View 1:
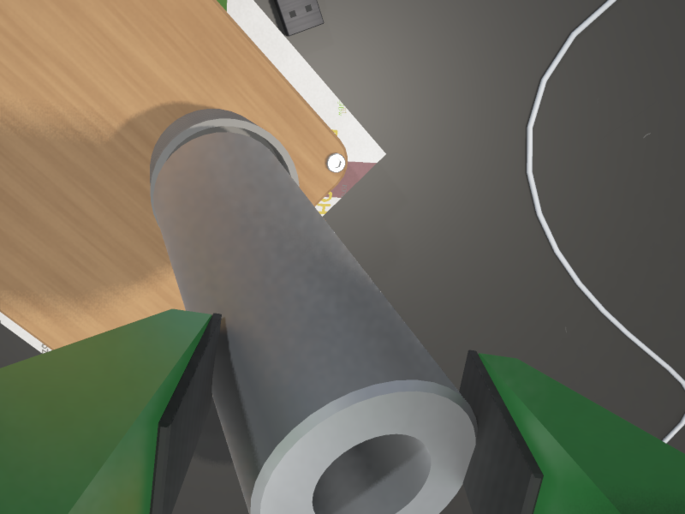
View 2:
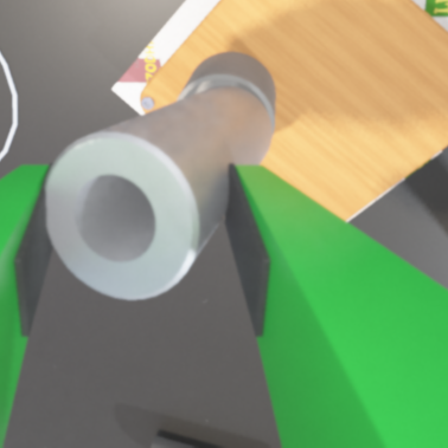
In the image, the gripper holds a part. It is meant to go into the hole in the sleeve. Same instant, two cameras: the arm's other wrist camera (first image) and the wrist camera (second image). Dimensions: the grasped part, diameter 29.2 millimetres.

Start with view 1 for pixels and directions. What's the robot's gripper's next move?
Swing the part's tail end 6° left and 13° up in the image, pivoting on its tip. Move the part 1.7 mm right and 0.6 mm down in the image. Then guide it straight in.
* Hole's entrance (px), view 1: [227, 194]
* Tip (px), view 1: [221, 196]
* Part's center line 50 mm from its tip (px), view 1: [289, 325]
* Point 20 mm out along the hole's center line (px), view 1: [238, 213]
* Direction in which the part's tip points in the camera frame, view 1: [-0.35, -0.48, 0.80]
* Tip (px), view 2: [225, 130]
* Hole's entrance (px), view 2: [222, 122]
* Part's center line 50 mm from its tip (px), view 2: [176, 169]
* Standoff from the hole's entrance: 5.4 mm
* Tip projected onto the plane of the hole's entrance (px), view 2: [227, 124]
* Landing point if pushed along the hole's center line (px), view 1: [219, 191]
